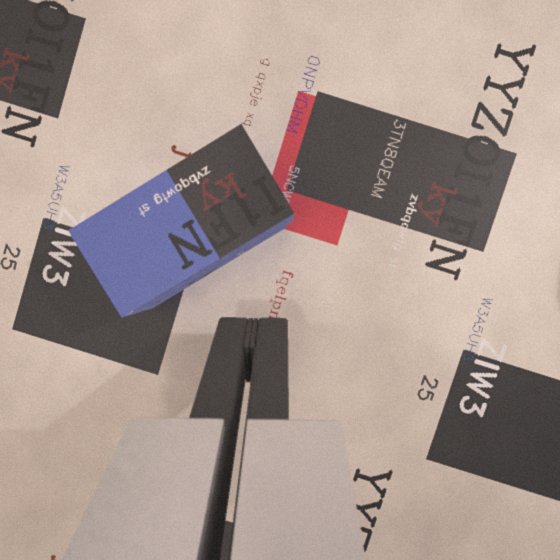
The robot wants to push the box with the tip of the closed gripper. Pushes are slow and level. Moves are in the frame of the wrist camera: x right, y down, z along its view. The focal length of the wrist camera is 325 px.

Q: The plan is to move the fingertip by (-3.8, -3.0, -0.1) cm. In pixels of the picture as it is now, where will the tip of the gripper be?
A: (142, 247)

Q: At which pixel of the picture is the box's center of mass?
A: (191, 226)

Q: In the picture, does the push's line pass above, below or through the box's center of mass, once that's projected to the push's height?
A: Below it

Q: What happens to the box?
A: It slides, and turns clockwise by about 35° (seen from above).
